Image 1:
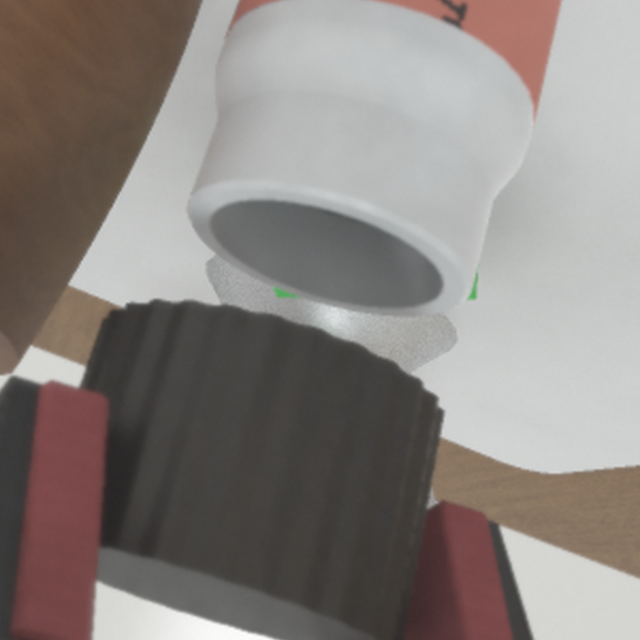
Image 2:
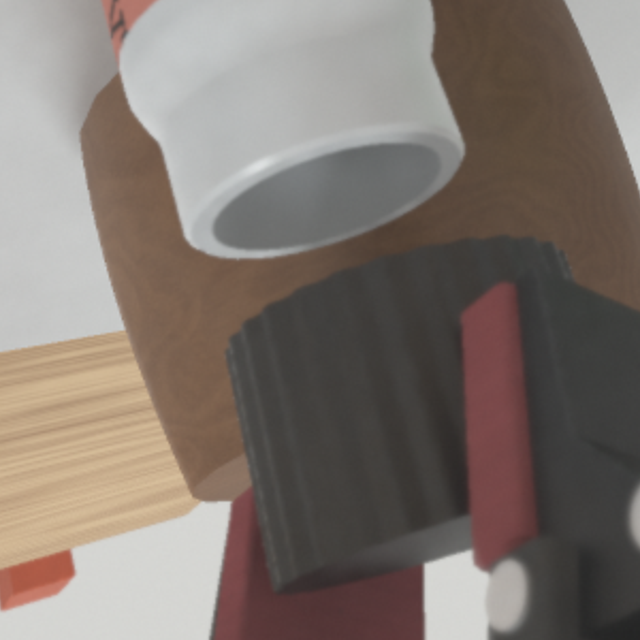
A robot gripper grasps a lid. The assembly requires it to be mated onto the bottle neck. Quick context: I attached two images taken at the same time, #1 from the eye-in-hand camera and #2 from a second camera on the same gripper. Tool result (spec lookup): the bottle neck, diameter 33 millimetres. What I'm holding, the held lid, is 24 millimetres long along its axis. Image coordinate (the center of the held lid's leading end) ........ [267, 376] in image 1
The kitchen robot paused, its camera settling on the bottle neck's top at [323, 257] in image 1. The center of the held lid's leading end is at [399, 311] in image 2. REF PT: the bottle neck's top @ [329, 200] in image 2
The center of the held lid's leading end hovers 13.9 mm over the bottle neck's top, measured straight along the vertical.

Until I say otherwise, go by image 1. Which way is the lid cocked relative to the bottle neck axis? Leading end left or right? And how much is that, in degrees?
left, 2°
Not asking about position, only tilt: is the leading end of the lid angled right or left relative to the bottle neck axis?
left
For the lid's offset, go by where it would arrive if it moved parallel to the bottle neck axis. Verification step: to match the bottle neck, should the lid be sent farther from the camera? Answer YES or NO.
NO
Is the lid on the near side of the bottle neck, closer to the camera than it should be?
No
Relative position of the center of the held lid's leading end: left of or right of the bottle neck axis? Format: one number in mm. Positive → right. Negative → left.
-2
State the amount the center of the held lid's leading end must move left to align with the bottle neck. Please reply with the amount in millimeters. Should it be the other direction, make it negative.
-2
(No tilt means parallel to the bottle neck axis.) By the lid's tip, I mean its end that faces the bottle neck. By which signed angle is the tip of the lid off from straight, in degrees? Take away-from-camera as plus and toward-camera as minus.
+3°
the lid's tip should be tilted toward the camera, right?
yes
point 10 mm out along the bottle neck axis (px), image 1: [299, 339]
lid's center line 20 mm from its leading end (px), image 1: [219, 558]
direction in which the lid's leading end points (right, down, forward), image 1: [0.28, -0.85, 0.45]
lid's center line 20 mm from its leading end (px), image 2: [451, 494]
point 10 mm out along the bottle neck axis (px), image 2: [355, 281]
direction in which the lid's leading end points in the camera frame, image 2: [-0.27, -0.85, 0.44]
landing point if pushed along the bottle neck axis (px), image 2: [361, 198]
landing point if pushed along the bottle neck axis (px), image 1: [302, 264]
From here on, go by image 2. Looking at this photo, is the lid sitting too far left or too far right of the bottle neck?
It's sitting too far right.
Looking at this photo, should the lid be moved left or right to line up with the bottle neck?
It should be moved left.
